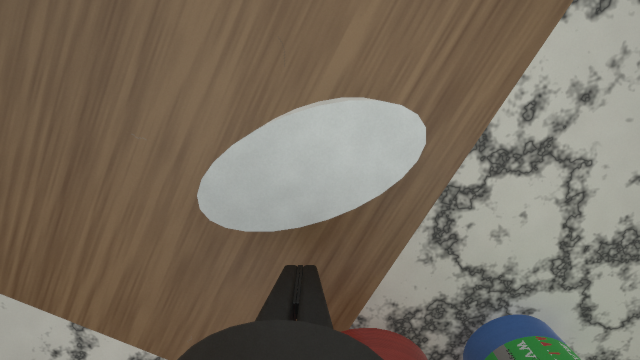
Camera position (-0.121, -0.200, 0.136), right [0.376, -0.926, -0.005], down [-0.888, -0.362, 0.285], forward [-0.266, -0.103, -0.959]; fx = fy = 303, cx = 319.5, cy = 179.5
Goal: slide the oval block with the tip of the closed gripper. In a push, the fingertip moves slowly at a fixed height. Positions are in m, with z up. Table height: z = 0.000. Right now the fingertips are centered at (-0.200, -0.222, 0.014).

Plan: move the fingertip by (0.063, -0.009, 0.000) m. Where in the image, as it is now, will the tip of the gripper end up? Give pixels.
(376, 156)

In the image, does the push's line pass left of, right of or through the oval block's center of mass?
Right of it

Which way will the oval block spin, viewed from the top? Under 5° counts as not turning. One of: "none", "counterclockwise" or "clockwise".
counterclockwise

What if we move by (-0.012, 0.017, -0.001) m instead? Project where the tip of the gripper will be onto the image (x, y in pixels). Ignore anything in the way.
(258, 280)
